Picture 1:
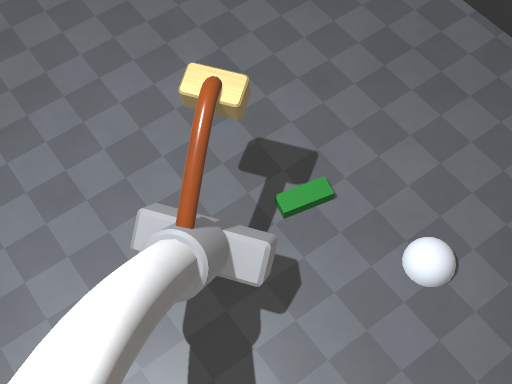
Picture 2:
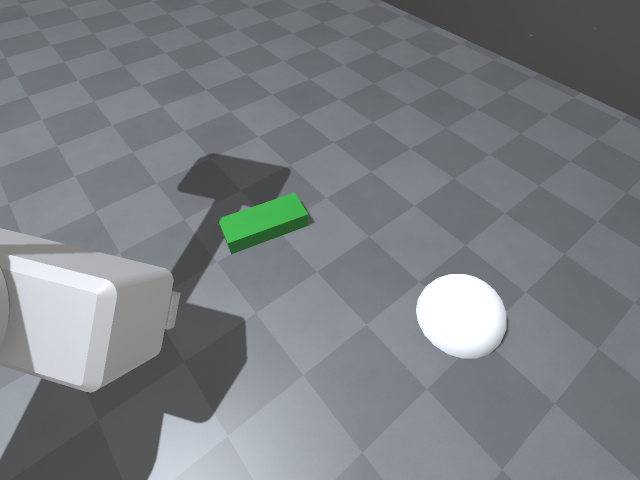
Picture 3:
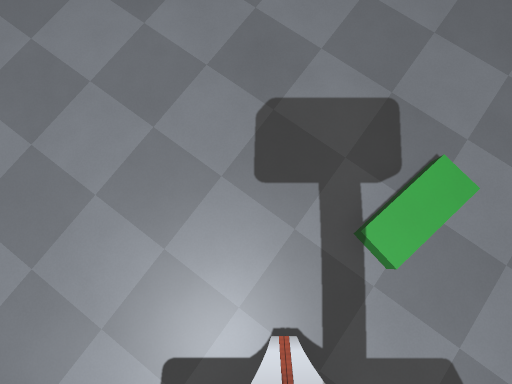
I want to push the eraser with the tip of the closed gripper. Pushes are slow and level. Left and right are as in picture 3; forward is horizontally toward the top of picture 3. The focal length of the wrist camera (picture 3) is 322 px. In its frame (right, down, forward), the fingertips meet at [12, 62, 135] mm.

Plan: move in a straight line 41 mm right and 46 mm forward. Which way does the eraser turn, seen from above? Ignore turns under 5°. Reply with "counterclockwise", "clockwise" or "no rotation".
clockwise

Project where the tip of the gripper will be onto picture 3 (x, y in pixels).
[372, 227]

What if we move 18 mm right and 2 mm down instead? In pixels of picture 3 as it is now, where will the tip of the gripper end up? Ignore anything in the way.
[325, 338]

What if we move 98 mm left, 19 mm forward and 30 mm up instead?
[3, 299]
